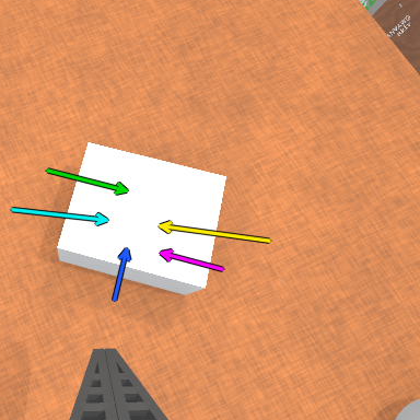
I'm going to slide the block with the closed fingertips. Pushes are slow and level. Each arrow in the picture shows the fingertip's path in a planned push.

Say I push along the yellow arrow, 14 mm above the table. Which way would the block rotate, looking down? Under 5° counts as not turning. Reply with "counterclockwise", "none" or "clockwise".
none

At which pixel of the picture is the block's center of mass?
[138, 220]

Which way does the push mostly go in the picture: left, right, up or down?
left

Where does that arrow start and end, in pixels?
From [269, 240] to [161, 226]
